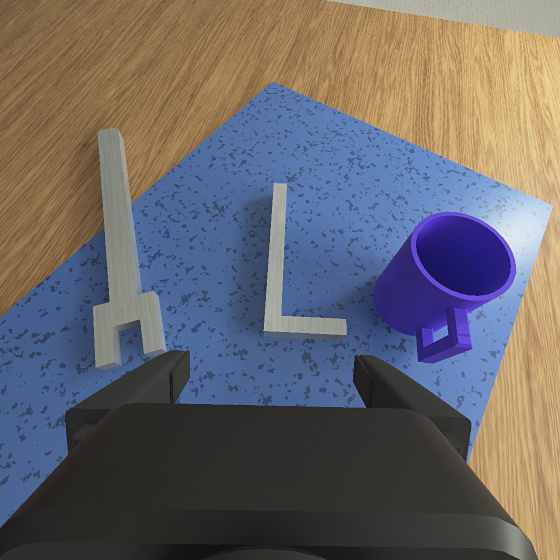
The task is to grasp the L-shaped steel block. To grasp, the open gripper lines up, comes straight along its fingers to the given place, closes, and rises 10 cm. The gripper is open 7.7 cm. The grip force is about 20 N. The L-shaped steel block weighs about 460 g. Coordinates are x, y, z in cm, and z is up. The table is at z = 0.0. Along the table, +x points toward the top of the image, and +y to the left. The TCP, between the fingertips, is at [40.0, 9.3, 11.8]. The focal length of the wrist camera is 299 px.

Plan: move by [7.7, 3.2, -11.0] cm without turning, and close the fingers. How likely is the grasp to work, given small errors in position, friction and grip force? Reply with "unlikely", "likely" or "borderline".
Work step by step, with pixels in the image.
Open fingertips: [194, 299] and [279, 301]
Their height above the table: 0.8 cm
Way in: a finger hits the L-shaped steel block at [279, 313].
Answer: unlikely

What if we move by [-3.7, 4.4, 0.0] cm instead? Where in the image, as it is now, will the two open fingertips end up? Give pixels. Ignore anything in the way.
[69, 456] and [256, 460]

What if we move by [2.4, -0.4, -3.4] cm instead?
[215, 333] and [341, 336]

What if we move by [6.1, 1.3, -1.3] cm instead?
[186, 263] and [316, 267]

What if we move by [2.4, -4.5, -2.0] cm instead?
[284, 327] and [418, 330]

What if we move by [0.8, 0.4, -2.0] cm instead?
[193, 355] and [335, 359]

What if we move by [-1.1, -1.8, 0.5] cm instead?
[225, 388] and [398, 392]

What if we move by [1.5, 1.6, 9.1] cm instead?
[19, 215] and [377, 227]

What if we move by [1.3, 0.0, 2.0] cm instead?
[183, 324] and [361, 329]
